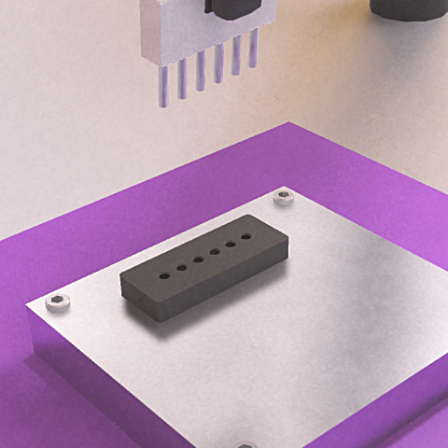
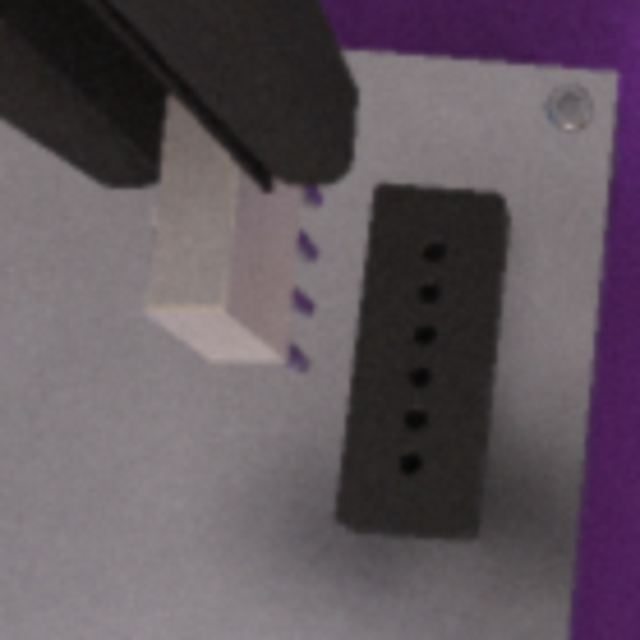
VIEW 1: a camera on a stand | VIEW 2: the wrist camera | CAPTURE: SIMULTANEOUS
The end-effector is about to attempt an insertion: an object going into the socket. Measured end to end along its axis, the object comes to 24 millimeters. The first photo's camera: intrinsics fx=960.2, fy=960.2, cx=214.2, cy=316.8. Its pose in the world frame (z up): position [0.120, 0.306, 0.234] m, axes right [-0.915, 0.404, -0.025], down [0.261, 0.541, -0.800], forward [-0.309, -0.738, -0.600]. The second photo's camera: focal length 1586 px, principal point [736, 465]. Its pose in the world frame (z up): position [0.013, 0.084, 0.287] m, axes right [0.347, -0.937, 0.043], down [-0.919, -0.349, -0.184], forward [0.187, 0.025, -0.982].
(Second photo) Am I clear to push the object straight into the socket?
Not yet. Swing the object's top 7° right and 2° down in the image, pivoting on its leading end. Roll it 3° clockwise, as seen from its top. Move the object 3 mm right. Then push it straight in.
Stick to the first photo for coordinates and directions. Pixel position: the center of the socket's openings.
[206, 255]
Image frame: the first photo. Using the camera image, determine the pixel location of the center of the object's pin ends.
[209, 85]
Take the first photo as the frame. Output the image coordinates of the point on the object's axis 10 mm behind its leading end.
[210, 40]
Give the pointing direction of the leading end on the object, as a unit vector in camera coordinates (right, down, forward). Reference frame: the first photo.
[-0.03, 0.73, 0.68]
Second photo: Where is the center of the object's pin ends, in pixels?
[310, 226]
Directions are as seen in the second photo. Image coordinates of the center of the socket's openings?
[421, 354]
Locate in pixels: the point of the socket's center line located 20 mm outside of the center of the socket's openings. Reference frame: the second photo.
[392, 306]
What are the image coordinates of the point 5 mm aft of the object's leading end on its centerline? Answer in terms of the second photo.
[291, 204]
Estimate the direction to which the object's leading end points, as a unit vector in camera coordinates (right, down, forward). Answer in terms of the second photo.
[0.07, 0.22, 0.97]
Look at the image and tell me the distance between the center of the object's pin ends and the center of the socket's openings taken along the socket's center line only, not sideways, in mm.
44
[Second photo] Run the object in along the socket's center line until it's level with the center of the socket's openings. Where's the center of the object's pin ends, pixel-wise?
[395, 352]
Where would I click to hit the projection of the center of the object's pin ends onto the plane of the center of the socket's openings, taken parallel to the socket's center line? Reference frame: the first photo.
[214, 260]
